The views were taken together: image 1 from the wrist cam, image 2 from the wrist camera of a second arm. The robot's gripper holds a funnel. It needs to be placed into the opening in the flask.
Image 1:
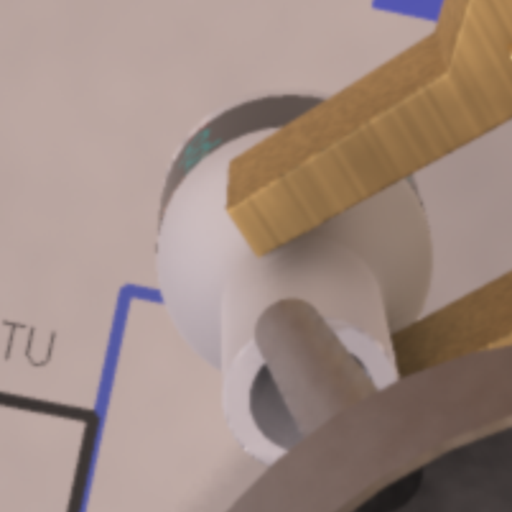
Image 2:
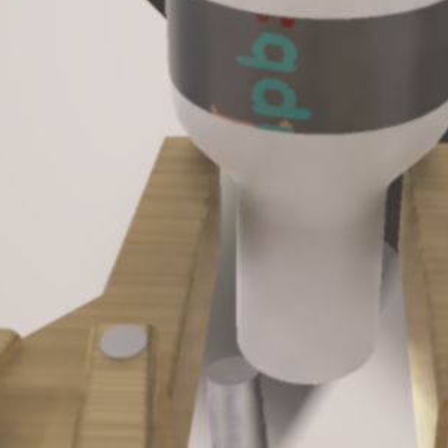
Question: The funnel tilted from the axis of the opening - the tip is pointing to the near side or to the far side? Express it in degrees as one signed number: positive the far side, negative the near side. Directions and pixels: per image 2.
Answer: 11
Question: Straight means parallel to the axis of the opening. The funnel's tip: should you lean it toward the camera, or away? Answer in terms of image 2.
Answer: toward
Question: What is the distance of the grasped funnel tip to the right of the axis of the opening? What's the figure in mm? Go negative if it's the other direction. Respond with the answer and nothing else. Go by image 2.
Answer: -11
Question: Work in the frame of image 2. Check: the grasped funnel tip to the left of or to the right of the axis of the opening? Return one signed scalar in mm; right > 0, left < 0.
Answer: -11
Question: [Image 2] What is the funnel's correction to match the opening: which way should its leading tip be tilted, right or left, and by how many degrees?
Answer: Right, 5 degrees
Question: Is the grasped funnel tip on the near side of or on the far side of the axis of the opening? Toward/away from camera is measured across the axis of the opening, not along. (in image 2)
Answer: near side
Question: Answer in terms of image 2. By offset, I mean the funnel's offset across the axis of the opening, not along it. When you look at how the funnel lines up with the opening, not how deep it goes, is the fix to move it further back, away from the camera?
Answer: Yes
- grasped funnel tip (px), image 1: (288, 330)
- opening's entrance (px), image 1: (312, 399)
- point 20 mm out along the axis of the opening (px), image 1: (322, 479)
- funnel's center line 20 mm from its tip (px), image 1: (335, 403)
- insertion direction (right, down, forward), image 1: [-0.19, -0.40, 0.90]
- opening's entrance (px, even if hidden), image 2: (307, 335)
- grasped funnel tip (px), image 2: (233, 370)
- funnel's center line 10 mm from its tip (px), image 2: (238, 429)
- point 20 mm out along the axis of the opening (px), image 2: (304, 435)
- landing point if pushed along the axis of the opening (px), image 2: (232, 347)
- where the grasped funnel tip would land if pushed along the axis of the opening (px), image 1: (287, 315)
